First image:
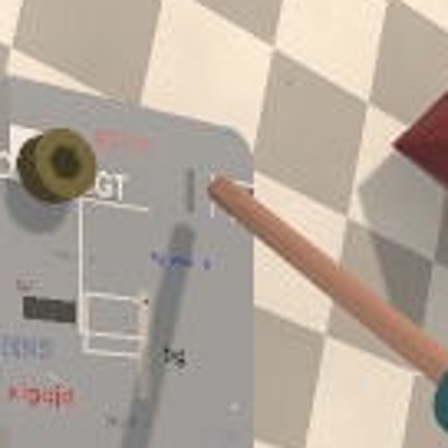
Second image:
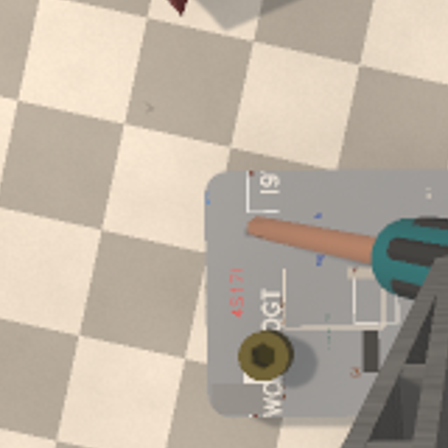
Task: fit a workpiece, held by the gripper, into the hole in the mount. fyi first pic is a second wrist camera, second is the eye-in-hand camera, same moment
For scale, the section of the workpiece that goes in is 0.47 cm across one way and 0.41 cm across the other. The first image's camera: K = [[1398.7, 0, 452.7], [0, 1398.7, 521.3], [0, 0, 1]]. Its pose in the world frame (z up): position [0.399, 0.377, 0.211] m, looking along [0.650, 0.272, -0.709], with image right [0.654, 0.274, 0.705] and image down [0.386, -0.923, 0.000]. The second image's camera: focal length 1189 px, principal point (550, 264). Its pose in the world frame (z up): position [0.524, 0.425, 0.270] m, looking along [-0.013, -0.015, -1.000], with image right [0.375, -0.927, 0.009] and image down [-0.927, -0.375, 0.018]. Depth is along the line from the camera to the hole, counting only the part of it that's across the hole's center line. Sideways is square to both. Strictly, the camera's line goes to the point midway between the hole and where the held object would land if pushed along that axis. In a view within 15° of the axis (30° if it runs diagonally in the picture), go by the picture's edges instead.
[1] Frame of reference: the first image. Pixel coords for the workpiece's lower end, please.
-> (218, 187)
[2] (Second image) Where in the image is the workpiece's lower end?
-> (256, 227)
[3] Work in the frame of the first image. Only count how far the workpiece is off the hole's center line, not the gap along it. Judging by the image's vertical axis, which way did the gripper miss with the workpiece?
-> Down
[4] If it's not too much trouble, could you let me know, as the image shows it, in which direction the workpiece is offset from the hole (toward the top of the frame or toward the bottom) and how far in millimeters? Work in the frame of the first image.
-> Toward the bottom of the frame, 10.8 mm
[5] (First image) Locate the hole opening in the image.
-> (66, 163)
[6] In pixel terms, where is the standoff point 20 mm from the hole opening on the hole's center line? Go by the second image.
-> (239, 366)
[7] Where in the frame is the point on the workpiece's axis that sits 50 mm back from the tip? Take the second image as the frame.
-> (343, 244)
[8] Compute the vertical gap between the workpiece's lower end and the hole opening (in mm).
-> 1.1 mm
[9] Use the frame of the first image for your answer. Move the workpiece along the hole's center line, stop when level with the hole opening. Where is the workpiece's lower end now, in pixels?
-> (214, 188)
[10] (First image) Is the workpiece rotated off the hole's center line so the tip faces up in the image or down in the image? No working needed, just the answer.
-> up
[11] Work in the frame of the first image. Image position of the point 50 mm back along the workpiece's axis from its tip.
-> (368, 308)
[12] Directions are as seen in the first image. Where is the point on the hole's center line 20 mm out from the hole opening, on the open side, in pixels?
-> (136, 138)
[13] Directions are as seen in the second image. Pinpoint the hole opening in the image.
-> (263, 356)
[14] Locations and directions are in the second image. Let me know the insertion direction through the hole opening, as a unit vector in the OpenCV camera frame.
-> [-0.01, -0.02, 1.00]
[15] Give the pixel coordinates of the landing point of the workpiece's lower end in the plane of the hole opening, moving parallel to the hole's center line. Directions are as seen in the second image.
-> (258, 227)
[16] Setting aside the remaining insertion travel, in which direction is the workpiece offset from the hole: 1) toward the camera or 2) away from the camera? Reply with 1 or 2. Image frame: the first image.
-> 2
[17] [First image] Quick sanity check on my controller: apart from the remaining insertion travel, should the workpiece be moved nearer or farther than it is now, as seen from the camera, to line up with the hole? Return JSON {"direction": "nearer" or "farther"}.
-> {"direction": "nearer"}
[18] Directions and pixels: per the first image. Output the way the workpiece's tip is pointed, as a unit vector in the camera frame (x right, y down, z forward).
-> [-0.55, -0.51, 0.66]
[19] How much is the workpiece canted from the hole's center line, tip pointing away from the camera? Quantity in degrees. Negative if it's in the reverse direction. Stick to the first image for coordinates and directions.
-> 18
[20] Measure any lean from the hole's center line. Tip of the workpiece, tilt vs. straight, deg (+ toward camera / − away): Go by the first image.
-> -18°
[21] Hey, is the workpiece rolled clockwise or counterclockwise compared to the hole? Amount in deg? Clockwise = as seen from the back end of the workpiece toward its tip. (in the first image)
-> Unclear from this view: somewhere between 16° clockwise and 14° counterclockwise. I'd look again from closer, or from another side.
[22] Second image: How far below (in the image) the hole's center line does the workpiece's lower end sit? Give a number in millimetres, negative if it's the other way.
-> -27.7
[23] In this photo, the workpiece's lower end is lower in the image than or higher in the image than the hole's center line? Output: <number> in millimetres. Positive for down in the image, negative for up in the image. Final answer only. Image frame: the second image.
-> -27.7
